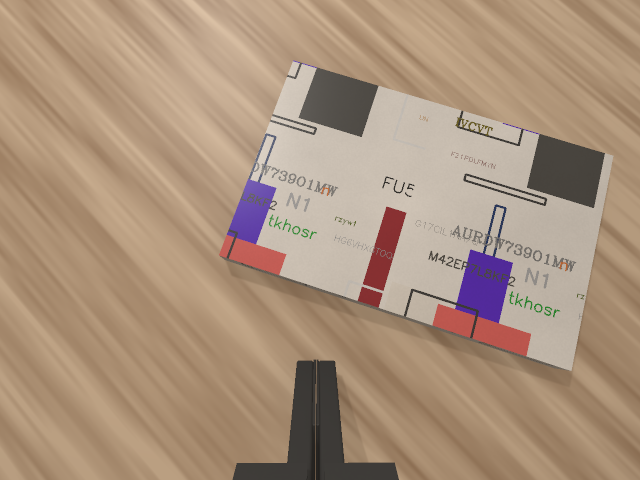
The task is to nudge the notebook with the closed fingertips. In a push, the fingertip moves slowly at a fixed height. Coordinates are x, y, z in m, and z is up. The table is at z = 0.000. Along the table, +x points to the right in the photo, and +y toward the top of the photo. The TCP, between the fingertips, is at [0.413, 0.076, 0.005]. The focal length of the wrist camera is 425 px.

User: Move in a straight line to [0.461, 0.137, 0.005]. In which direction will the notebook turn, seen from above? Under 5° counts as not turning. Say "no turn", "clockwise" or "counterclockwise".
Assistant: counterclockwise
